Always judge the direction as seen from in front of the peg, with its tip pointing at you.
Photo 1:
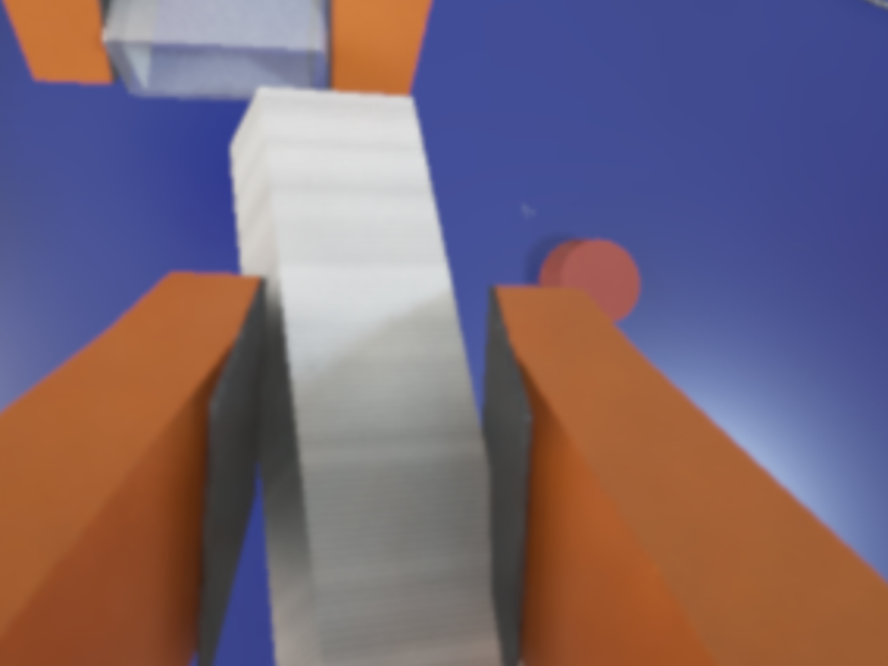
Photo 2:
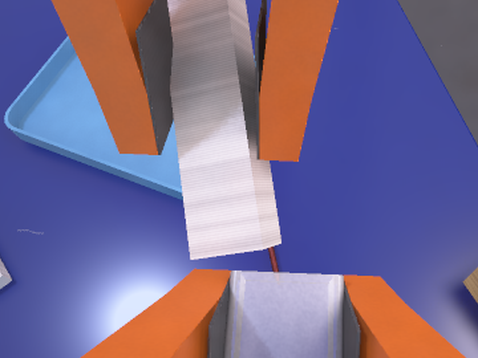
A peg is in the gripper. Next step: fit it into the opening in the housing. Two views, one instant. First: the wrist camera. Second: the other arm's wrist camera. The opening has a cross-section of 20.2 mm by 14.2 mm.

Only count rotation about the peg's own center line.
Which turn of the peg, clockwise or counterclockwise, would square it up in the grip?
clockwise
